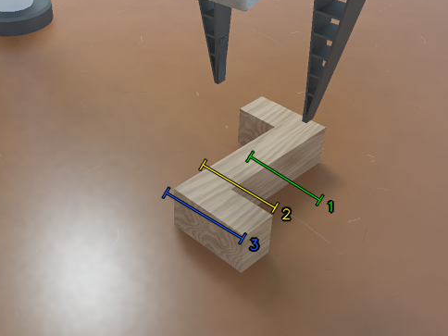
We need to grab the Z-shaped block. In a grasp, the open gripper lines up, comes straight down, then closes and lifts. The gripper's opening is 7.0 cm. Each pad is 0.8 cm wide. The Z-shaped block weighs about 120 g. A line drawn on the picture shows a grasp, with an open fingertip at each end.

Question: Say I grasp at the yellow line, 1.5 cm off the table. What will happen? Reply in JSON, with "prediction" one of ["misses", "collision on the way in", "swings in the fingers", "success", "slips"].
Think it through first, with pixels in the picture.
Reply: Open fingertips: [202, 164] and [275, 207]
Way in: clear.
The fingers overlap it by 1.8 cm from their tips.
Width at the pads: 2.7 cm
Once gripped, the pads press on it head-on.
Weight: about 120 g
Center of mass: [252, 174], 1.7 cm horizontally from the middle of where it's gripped
The pads can hold that.
Answer: {"prediction": "success"}
